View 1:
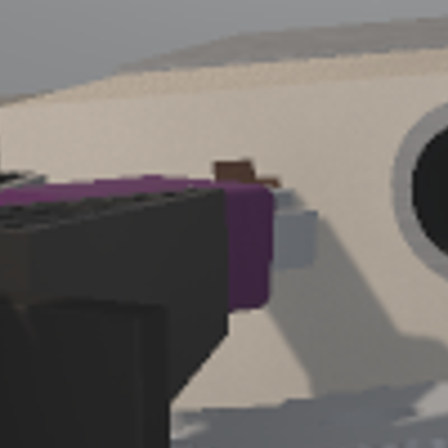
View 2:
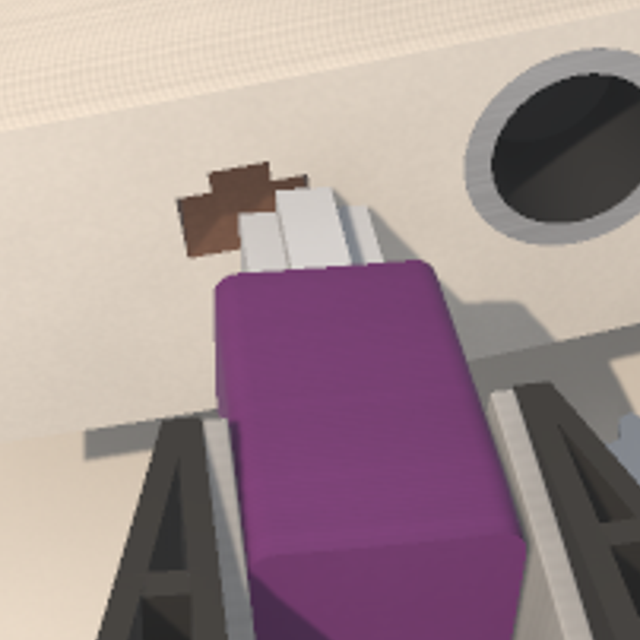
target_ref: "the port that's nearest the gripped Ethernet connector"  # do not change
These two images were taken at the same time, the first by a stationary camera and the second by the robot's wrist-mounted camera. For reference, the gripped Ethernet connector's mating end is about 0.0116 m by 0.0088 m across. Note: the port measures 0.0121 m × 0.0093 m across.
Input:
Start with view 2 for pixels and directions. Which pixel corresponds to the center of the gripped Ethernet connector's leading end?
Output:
[302, 238]
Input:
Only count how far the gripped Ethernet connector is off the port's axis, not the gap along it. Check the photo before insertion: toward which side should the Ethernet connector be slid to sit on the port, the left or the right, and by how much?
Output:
The left, 4.6 mm
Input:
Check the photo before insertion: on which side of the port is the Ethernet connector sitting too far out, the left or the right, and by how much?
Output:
The right, 4.6 mm
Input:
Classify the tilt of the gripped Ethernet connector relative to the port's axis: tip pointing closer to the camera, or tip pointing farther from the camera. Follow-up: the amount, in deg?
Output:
Farther, 6 deg
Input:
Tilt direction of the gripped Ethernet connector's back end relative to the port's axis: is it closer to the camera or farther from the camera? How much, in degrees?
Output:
Closer, 6 deg
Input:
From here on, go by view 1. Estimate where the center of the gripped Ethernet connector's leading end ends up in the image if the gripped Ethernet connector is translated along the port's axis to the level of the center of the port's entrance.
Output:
[276, 233]
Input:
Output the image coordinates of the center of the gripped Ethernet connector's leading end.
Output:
[273, 234]
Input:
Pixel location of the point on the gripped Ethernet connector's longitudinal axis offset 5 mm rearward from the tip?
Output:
[251, 236]
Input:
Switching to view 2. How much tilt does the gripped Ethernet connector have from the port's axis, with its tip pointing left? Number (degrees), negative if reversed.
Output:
0
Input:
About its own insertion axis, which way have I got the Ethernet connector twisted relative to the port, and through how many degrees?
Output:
Clockwise, through 8 degrees.
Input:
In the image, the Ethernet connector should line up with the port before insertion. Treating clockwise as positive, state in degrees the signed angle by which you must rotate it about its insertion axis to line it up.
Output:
-8°
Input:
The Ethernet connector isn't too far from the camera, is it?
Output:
Yes, it is.
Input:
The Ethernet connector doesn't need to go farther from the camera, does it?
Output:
No, it doesn't.
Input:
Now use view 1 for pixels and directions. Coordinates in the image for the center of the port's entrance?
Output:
[238, 209]
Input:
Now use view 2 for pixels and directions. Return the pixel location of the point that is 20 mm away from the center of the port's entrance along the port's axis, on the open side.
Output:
[273, 367]
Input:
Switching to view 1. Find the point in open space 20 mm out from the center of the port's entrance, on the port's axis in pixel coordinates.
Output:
[150, 236]
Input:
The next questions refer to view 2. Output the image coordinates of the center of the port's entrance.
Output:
[247, 217]
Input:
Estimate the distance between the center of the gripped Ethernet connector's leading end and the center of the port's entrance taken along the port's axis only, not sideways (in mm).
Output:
0.7 mm
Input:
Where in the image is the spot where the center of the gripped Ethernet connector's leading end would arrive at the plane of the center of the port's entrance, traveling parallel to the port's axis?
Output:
[301, 233]
